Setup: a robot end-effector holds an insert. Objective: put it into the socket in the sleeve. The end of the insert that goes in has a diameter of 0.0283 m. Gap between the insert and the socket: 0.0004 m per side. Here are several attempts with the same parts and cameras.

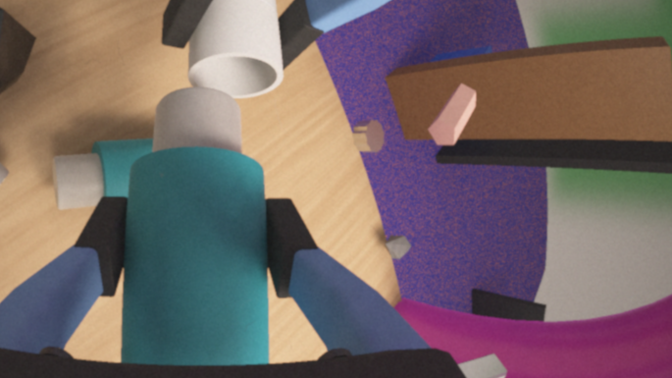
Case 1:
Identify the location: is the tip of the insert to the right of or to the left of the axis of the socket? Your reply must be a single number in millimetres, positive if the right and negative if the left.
-13
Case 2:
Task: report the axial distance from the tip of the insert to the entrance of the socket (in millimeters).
13

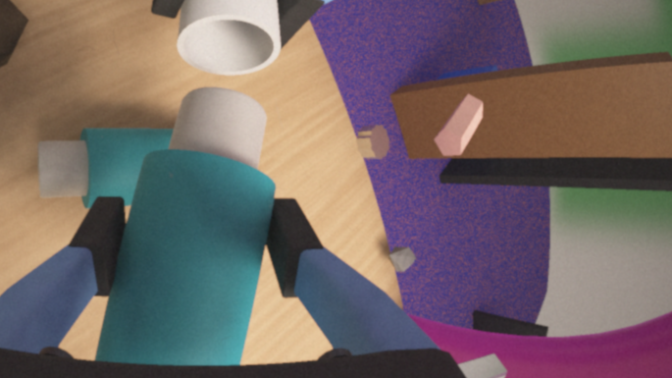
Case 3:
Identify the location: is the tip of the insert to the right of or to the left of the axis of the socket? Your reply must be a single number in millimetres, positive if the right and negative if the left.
-1
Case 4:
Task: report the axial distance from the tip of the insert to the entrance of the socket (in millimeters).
17

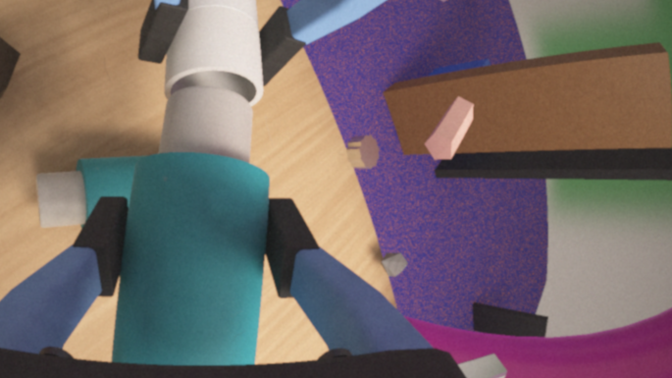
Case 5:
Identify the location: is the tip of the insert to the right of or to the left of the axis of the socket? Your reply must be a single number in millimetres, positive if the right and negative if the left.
-1
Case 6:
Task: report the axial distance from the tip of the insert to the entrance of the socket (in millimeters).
6

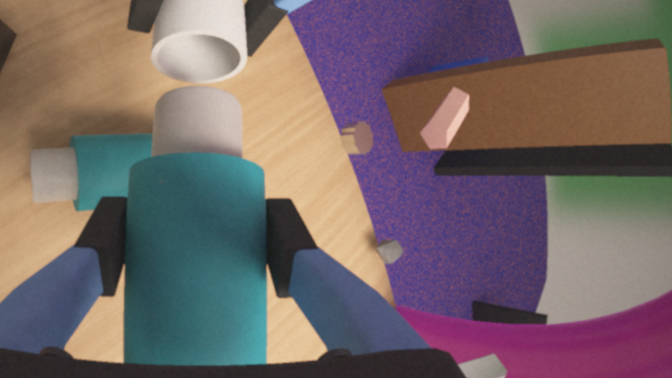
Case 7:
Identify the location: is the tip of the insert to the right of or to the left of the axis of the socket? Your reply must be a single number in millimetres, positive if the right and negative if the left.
0
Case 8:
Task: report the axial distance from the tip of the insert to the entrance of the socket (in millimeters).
19

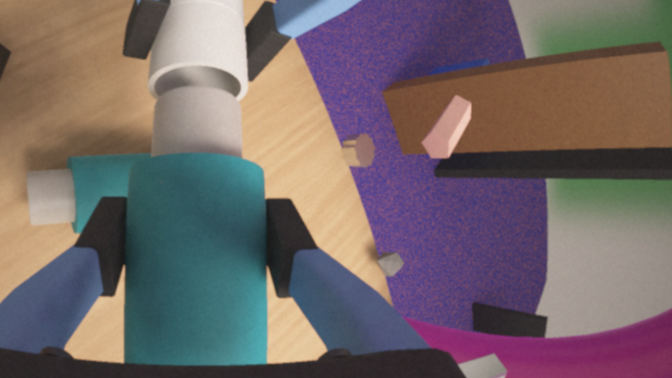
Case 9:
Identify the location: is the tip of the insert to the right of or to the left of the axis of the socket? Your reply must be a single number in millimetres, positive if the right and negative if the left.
0
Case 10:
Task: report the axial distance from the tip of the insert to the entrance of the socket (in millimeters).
6

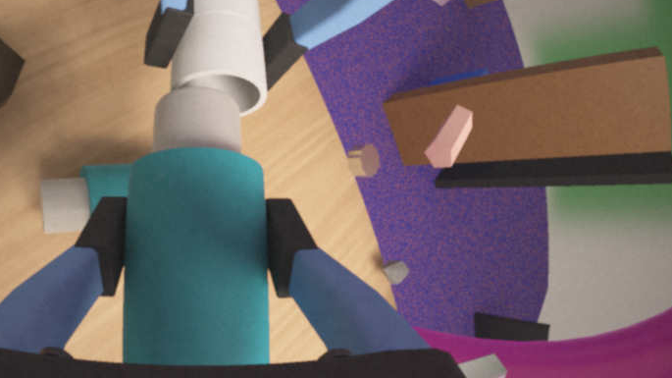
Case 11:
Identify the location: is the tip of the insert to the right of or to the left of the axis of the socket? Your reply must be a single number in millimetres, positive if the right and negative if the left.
-7
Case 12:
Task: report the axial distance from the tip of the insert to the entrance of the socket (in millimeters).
5

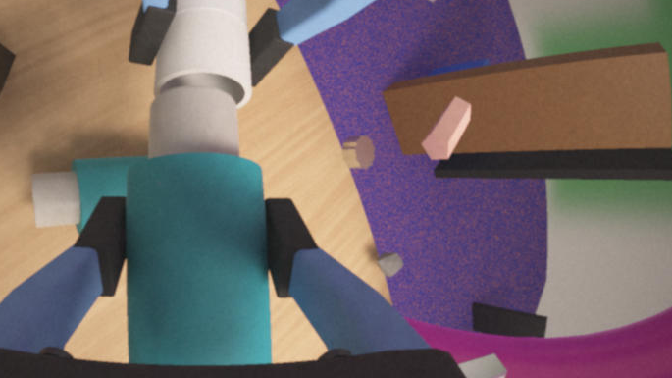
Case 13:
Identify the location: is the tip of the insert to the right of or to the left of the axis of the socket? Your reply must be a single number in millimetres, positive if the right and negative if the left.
-3
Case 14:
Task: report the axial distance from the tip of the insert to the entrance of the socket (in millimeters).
6
